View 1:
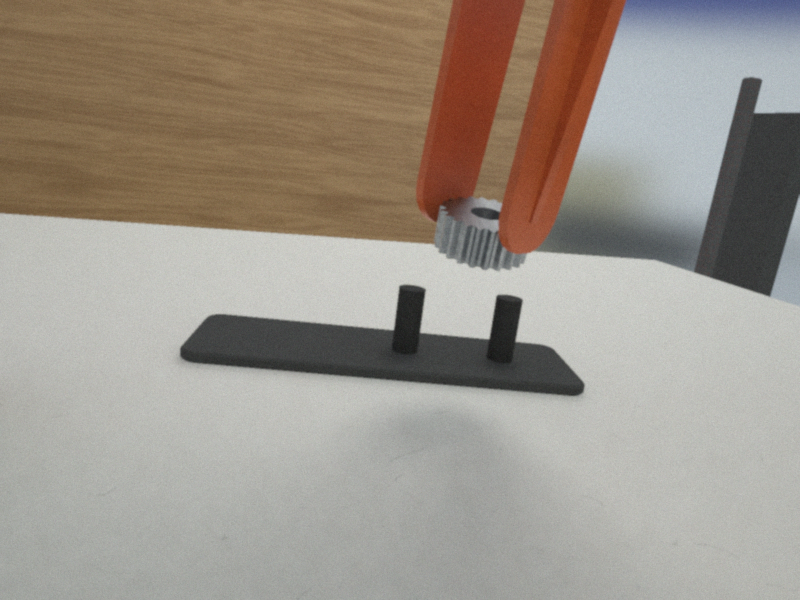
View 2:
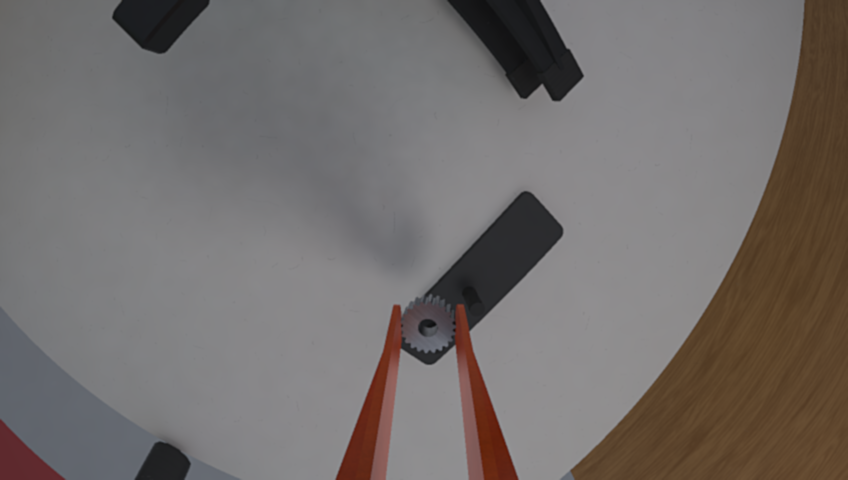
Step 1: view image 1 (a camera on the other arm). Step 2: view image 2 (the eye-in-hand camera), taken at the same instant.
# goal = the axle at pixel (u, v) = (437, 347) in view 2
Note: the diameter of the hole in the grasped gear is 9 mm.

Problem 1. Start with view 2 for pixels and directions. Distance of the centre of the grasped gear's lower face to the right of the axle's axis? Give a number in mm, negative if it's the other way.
-0.7
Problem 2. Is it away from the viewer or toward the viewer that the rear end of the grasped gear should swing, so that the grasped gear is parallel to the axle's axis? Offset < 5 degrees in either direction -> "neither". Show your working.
Leading end at (429, 319)
10 mm back along its center line: (427, 327)
If it were straight, that would be at (432, 330)
The difference has a component of 3.6 px toward the viewer
At about 1.83 px/mm, that's 3.6 / 1.83 = 2.0 mm
Its rear end leans asin(2.0 / 10) = 12° that way, so its leading end points away from the viewer
Final answer: away
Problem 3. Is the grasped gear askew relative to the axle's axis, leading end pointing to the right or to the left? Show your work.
Leading end at (429, 319)
10 mm back along its center line: (427, 327)
If it were straight, that would be at (432, 330)
The difference has a component of 3.3 px to the left
At about 2.22 px/mm, that's 3.3 / 2.22 = 1.5 mm
Its rear end leans asin(1.5 / 10) = 9° that way, so its leading end points to the right
Final answer: right
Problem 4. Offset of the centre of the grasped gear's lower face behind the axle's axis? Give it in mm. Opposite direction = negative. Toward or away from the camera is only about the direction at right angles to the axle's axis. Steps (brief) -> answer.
View 2: leading end at (429, 319), axle at (437, 347)
View 1: leading end at (479, 249), axle at (509, 297)
Let g be the gap along the axis, d the offset away from view 2's camera, and s the offset to the right in view 2
s ≈ -0.7 mm
In view 2 it looks -14.2 mm out along the axis: 0.6 g + 0.8 d = -14.2
In view 1 it looks 11.7 mm out along the axis: 0.97 g + 0.21 d + 0.08 s = 11.7
Solving: g = 19.1 mm, d = -32.0 mm
Final answer: -32.0
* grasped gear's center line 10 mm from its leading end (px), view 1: (487, 215)
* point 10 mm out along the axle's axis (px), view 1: (514, 268)
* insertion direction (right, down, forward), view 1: [-0.12, 0.96, 0.25]
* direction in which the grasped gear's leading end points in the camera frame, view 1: [-0.14, 0.87, 0.48]
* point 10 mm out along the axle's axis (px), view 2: (440, 358)
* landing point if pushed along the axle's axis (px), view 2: (425, 301)
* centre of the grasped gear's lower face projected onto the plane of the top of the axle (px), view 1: (469, 315)
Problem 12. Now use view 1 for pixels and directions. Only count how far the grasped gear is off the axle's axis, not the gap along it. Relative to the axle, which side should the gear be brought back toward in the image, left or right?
Right
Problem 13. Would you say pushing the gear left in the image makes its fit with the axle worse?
Yes
